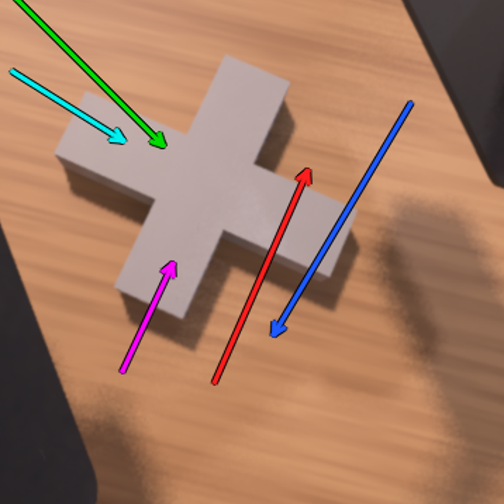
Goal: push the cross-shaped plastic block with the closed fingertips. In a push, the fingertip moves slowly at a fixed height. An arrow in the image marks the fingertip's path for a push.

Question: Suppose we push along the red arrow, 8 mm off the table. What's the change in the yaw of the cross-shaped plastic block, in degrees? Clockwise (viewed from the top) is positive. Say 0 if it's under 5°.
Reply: -41

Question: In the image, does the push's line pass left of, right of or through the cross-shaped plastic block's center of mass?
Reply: Right of it

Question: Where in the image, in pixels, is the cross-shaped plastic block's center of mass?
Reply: [204, 187]

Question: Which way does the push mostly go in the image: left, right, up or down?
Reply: up
